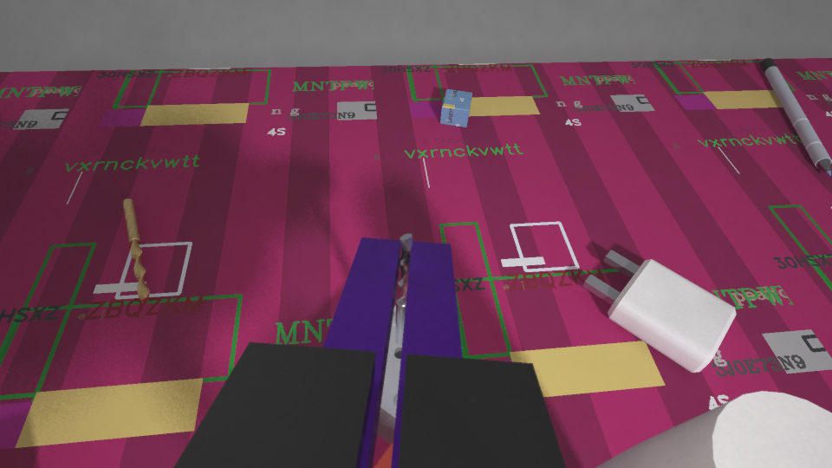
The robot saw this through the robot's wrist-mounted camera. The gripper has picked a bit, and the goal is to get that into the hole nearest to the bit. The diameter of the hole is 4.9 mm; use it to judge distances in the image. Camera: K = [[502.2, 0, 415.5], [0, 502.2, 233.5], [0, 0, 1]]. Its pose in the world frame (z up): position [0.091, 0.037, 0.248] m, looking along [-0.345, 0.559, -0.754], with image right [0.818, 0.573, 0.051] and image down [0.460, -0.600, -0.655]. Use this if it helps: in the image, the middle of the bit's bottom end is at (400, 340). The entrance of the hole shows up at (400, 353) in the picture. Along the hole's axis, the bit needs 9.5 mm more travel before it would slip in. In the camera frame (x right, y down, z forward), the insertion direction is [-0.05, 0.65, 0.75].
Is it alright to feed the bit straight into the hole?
Yes. It's lined up and straight, so push it straight in.

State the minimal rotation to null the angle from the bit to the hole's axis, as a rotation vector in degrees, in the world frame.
[0, 0, 0]

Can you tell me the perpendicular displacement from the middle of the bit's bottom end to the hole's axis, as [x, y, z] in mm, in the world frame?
[0.2, 0.1, 0.0]

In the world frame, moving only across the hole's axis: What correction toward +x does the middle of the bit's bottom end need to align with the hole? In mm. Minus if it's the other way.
0

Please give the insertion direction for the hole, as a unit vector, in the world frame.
[0.00, 0.00, -1.00]

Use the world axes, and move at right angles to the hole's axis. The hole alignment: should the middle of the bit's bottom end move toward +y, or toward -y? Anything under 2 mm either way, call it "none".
none

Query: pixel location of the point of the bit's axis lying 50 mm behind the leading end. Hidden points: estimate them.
(404, 258)

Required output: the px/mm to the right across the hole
2.6

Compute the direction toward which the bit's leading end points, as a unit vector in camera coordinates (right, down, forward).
[-0.05, 0.66, 0.75]

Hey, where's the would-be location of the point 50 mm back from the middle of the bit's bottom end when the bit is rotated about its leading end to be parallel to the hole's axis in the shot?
(404, 258)

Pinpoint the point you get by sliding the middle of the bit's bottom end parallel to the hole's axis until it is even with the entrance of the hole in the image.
(399, 352)

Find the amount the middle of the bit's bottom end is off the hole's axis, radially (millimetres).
0 mm
